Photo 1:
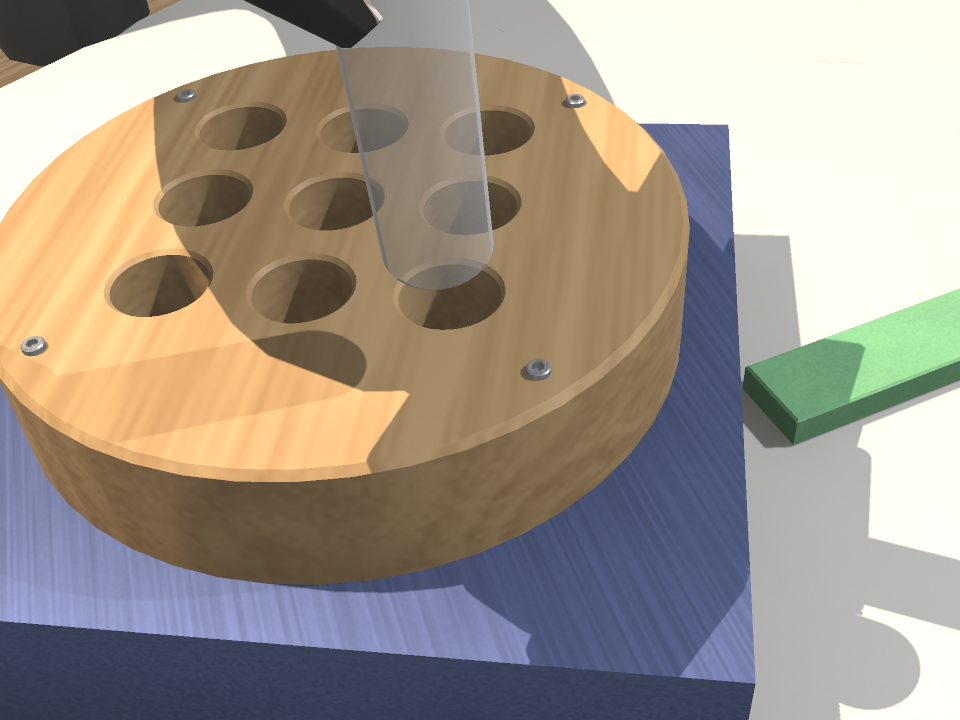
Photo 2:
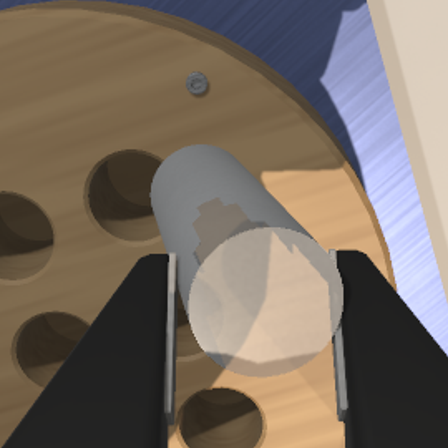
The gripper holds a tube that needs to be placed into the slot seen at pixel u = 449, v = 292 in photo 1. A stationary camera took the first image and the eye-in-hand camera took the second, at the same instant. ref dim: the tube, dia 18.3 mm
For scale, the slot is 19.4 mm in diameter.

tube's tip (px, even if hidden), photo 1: [438, 251]
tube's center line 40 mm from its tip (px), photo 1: [406, 52]
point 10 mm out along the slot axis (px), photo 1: [444, 250]
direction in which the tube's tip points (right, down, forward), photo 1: [0.08, 0.59, 0.80]
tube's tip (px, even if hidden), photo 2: [200, 193]
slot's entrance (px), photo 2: [133, 199]
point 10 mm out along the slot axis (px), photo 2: [127, 212]
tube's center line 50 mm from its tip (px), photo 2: [249, 274]
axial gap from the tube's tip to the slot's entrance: 22.6 mm
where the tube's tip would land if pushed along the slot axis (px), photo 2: [205, 164]
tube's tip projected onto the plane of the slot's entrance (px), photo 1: [448, 353]
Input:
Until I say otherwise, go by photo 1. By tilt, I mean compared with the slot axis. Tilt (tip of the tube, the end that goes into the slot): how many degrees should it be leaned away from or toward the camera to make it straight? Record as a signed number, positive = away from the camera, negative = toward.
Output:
-10°
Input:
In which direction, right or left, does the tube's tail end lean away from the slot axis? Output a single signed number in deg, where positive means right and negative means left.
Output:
-2
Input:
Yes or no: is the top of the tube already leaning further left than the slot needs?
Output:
yes
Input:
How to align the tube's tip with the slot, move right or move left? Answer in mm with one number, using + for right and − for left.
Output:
1.2
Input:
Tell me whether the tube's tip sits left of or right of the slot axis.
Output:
left
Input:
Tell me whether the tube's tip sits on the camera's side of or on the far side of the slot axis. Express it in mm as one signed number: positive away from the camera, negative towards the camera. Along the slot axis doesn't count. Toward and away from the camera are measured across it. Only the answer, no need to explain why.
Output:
-16.9
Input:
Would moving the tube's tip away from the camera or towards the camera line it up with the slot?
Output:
away
